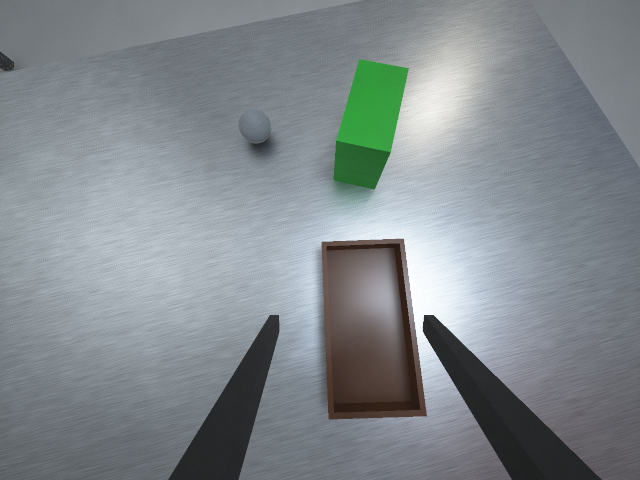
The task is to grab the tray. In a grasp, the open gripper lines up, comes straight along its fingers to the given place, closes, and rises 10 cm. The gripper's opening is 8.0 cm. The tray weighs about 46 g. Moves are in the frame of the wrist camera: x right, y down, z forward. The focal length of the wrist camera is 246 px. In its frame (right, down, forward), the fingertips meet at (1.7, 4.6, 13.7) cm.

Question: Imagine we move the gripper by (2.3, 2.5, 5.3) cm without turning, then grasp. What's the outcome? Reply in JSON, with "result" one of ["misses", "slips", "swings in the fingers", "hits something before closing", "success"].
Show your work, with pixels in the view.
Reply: Open fingertips: (320, 331) and (424, 331)
Their height above the table: 1.6 cm
Way in: clear.
The fingers overlap it by 0.8 cm from their tips.
Width at the pads: 6.8 cm
Once gripped, the pads press on it head-on.
Weight: about 46 g
Center of mass: (366, 320)
The pads can hold that.
Answer: {"result": "success"}
